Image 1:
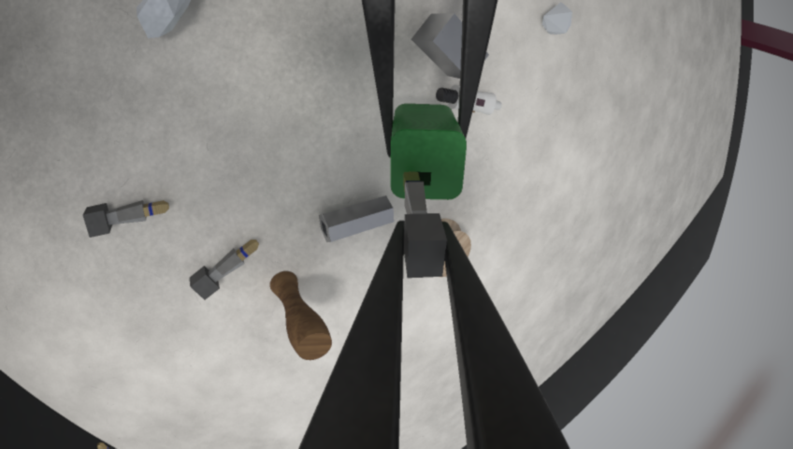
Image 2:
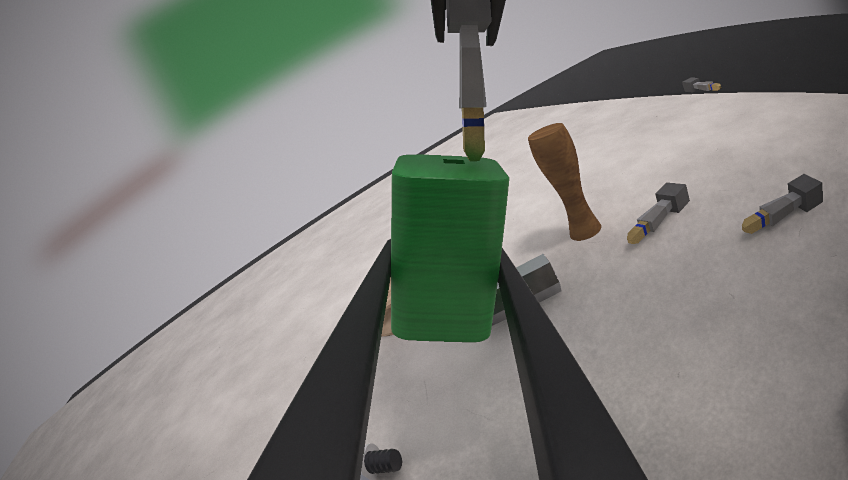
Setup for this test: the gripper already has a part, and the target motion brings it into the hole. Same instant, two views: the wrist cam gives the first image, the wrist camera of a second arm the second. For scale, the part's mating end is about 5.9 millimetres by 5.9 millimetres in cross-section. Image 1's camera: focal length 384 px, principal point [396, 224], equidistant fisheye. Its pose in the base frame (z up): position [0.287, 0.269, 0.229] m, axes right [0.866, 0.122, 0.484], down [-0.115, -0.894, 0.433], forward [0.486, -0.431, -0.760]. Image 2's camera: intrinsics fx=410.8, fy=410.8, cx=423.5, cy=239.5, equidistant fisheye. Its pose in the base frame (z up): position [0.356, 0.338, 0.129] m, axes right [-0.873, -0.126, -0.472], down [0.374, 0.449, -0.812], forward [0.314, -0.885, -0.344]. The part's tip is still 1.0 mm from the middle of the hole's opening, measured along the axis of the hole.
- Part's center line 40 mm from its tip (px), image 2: [468, 28]
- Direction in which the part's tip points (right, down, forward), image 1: [-0.06, -0.59, 0.81]
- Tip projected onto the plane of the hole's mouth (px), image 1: [409, 173]
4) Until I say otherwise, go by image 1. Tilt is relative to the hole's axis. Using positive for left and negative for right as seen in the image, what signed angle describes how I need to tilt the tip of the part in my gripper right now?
-4°
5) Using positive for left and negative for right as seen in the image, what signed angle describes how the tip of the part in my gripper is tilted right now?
4°
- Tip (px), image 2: [474, 160]
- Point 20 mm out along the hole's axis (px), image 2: [457, 95]
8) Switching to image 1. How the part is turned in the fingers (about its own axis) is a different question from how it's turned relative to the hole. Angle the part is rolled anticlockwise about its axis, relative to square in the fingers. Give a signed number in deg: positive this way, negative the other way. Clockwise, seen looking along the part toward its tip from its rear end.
0
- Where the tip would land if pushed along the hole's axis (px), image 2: [474, 163]
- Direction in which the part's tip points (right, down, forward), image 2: [0.05, 0.96, 0.29]
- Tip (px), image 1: [409, 174]
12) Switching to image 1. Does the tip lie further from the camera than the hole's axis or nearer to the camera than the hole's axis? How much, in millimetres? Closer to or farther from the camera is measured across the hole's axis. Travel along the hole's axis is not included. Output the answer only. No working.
Nearer, 3 mm
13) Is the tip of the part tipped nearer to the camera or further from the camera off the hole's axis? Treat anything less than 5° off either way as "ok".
Nearer
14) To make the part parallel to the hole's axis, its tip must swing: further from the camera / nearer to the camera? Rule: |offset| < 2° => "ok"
Further
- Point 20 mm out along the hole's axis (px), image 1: [425, 199]
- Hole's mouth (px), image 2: [453, 161]
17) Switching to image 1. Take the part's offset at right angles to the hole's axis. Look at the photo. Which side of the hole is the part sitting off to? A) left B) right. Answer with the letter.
A
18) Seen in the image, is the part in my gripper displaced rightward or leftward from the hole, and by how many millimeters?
Leftward, 6 mm
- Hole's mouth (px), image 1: [423, 178]
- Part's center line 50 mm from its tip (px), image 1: [424, 250]
